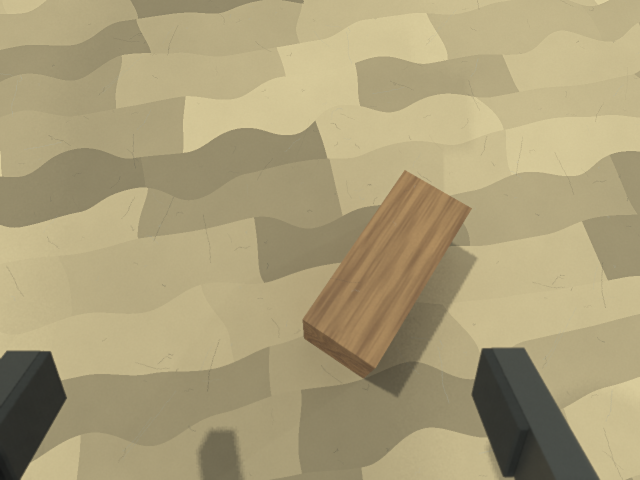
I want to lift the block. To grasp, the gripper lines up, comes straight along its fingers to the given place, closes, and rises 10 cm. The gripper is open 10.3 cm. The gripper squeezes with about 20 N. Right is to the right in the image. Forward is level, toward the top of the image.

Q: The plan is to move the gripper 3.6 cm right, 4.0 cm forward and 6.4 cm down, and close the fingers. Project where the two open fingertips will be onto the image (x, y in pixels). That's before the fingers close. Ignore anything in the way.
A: (246, 287) and (500, 286)

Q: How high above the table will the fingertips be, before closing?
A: 2.7 cm

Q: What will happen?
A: It's held firmly, and lifts cleanly.

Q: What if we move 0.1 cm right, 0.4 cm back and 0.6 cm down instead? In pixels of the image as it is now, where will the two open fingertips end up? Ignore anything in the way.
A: (69, 392) and (472, 389)

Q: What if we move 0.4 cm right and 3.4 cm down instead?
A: (125, 384) and (453, 382)

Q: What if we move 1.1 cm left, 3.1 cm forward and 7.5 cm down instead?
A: (134, 313) and (382, 312)

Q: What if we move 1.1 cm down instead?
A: (79, 378) and (462, 375)

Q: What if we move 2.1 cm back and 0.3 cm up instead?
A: (36, 471) and (490, 466)
